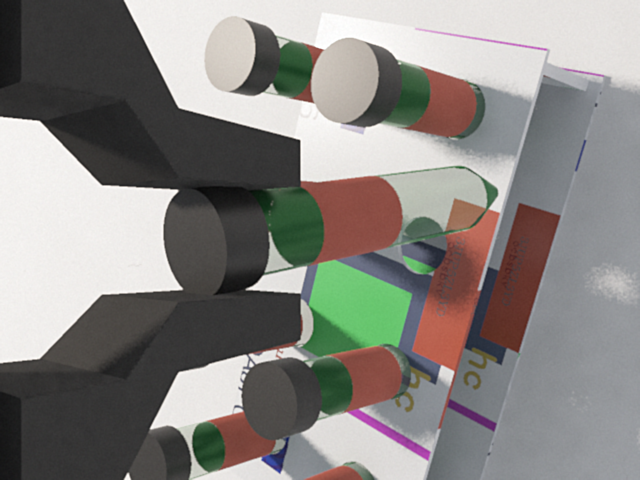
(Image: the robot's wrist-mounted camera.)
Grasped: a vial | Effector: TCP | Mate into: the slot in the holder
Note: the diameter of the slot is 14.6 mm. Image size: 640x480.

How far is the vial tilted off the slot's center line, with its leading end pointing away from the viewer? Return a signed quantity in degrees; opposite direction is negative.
-6
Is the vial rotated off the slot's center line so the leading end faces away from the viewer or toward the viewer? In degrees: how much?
6° toward
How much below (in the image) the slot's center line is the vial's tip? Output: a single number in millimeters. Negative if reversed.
-13
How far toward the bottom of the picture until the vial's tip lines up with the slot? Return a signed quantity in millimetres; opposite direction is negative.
13
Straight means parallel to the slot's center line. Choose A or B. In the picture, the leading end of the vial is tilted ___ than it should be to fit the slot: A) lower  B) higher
B
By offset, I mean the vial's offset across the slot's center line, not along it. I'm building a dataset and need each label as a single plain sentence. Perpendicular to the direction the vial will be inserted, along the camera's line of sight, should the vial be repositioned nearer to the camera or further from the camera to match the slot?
It should be repositioned further from the camera.
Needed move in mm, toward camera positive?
-23 mm
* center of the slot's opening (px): (421, 245)
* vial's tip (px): (492, 192)
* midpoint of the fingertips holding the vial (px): (257, 240)
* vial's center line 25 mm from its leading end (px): (422, 204)
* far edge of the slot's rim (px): (397, 244)
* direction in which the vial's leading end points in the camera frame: [0.72, -0.14, 0.68]
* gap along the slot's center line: 7 mm
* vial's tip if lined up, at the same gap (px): (406, 245)
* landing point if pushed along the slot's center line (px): (505, 193)
